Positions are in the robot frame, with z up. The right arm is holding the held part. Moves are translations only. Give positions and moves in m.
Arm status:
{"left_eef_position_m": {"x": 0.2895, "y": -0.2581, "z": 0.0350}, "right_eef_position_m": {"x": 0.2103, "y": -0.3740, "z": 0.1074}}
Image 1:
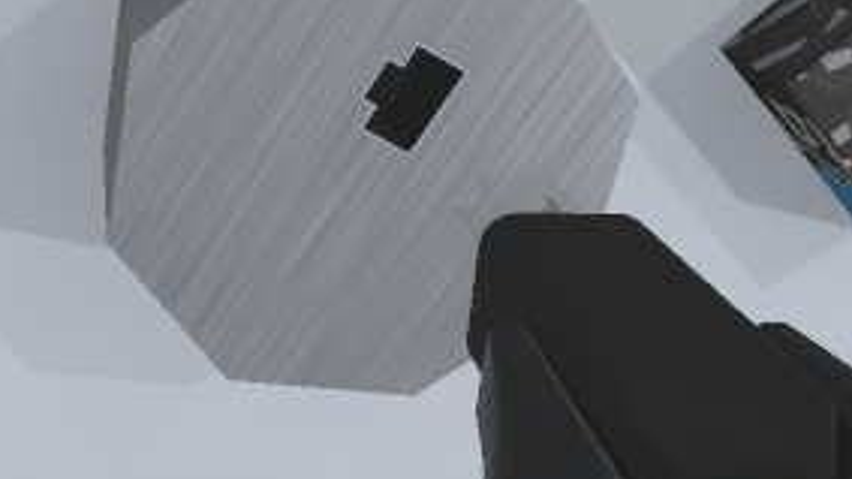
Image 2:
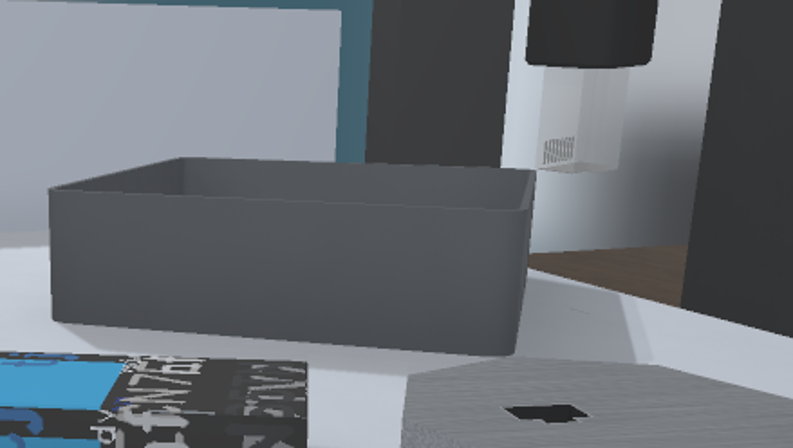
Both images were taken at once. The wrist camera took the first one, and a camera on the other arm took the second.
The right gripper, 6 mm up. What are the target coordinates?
{"x": 0.2103, "y": -0.3740, "z": 0.1134}
